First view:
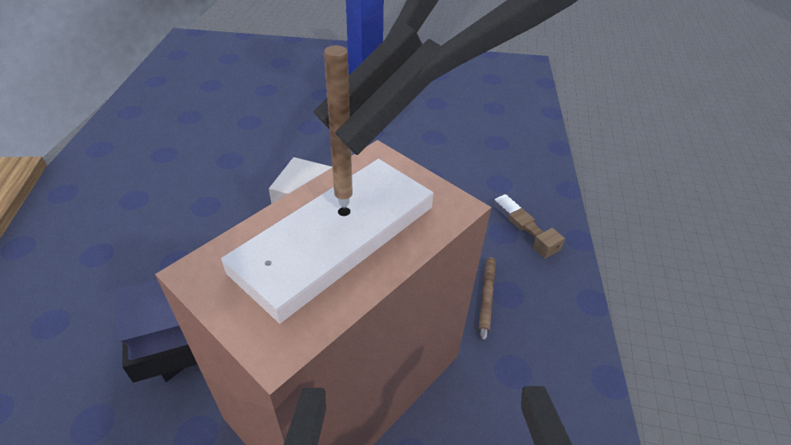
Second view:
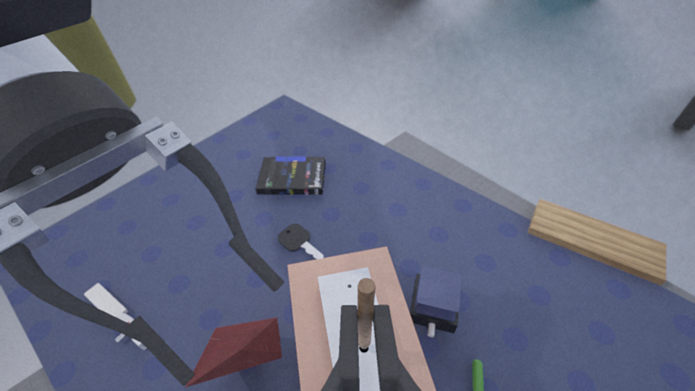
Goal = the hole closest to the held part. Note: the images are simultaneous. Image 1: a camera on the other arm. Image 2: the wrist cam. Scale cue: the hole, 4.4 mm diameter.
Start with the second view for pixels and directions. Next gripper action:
It's lined up and straight, so push it straight in.
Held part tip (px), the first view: (344,206)
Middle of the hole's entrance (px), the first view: (344,211)
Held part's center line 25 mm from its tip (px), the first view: (340,145)
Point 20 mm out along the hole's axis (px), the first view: (341,165)
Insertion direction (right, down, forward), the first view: [-0.03, 0.70, 0.71]
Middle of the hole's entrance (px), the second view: (364,348)
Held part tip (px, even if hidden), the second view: (363,346)
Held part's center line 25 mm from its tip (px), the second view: (364,322)
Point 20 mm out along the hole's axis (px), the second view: (364,330)
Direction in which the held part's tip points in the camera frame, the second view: [0.02, 0.69, 0.72]
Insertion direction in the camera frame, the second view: [0.02, 0.69, 0.72]
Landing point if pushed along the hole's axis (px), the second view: (363,348)
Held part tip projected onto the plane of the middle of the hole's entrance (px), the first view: (344,211)

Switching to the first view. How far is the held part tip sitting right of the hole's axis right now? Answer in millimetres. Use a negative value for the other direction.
+0.1
